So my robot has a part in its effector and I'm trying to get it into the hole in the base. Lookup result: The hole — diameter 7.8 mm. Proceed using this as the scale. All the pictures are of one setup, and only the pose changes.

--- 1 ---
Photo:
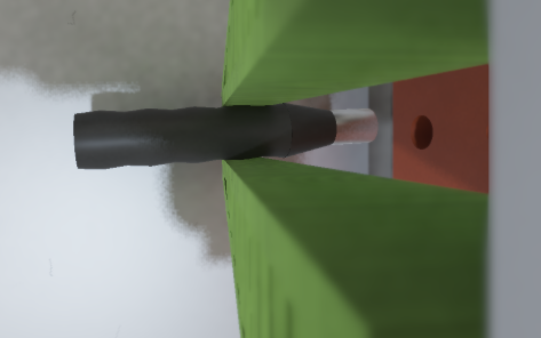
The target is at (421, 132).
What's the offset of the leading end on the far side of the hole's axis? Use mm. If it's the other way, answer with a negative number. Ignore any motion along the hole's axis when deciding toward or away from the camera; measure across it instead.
0
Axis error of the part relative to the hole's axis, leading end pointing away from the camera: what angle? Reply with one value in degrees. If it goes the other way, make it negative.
0
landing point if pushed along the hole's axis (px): (421, 125)

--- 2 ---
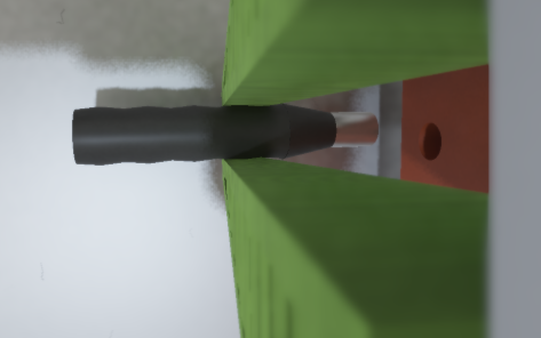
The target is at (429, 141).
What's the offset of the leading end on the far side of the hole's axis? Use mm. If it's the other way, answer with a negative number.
7
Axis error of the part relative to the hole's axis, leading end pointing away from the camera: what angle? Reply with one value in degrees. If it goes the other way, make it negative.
2
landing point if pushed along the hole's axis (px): (411, 128)

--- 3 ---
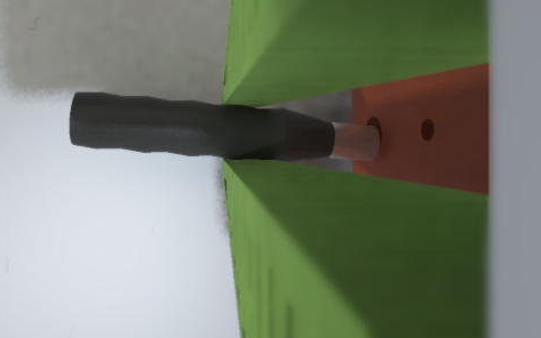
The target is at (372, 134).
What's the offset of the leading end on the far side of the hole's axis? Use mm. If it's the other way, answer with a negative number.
-2
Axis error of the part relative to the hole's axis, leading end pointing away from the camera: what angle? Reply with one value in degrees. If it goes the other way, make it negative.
-1
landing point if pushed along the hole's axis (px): (376, 143)

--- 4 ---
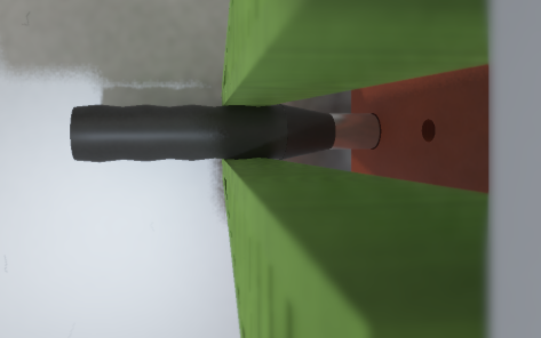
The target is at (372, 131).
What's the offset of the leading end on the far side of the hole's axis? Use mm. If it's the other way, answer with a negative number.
0
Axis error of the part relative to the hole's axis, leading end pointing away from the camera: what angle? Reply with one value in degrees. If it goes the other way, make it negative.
0
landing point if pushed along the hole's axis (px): (372, 131)

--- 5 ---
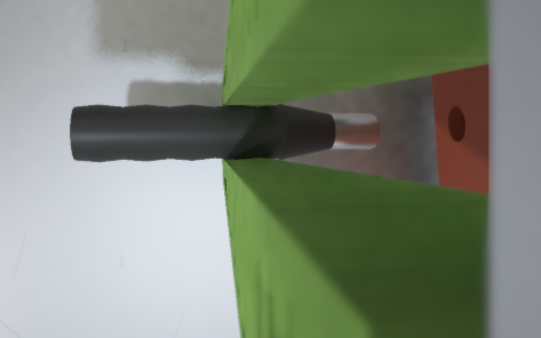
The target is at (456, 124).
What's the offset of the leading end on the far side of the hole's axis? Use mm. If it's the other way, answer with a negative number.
-2
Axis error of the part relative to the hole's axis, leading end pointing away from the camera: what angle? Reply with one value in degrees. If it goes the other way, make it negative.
10
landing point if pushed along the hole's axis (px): (460, 124)

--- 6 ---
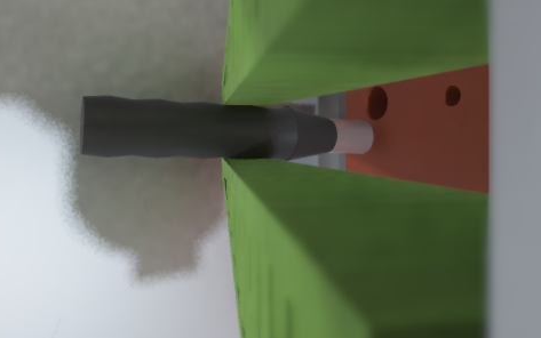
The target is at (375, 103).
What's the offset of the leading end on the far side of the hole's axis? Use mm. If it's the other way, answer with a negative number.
1
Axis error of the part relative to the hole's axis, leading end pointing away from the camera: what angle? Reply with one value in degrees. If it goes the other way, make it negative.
-2
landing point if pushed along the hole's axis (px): (372, 137)

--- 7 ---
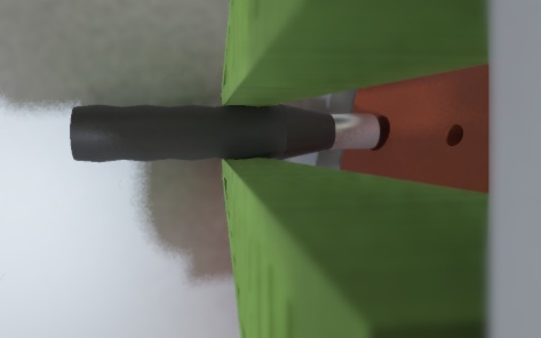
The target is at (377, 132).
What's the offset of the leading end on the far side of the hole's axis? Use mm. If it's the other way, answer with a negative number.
0
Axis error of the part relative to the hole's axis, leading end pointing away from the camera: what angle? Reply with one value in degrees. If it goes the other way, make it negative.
-9
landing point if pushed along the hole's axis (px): (377, 132)

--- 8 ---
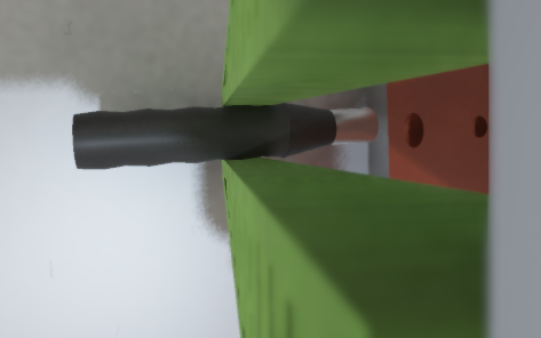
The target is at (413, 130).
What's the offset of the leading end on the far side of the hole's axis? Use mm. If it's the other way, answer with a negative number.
0
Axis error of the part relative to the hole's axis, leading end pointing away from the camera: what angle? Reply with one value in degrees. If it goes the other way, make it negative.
2
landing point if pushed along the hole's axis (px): (413, 123)
